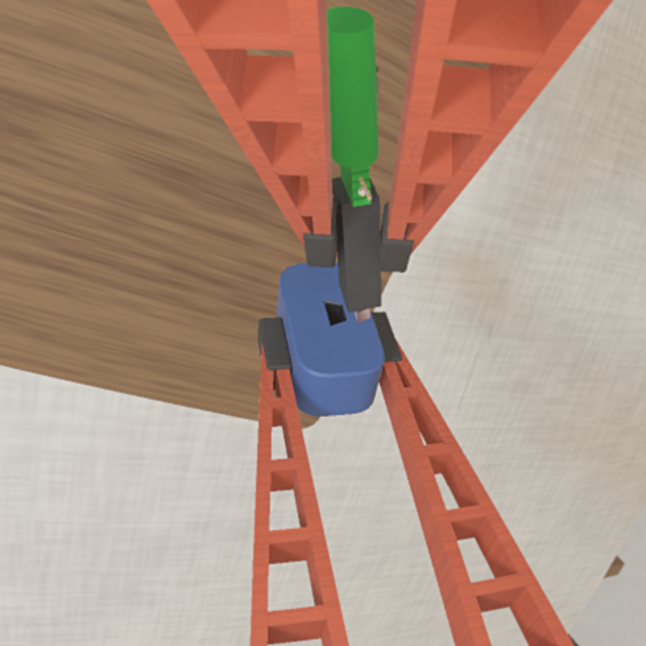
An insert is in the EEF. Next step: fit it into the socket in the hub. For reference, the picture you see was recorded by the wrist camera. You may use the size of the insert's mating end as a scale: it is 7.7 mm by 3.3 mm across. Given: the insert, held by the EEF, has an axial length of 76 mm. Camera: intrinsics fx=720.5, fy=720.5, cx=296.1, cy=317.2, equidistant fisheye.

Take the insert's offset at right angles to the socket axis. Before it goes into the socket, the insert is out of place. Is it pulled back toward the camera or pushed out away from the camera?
Pulled back
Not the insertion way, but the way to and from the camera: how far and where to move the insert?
7.6 mm farther from the camera
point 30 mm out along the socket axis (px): (350, 220)
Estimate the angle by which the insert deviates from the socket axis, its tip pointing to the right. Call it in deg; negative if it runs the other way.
9
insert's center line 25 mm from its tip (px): (357, 233)
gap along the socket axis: 8.8 mm
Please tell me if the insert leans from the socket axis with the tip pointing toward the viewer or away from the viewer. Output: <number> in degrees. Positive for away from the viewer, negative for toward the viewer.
3
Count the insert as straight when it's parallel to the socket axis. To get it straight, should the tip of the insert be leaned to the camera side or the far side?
Lean it 3° to the camera side.
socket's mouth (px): (335, 312)
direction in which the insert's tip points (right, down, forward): [0.09, 0.70, 0.71]
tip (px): (360, 312)
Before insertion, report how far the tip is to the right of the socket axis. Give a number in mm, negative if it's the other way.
6.2
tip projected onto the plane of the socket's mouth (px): (355, 337)
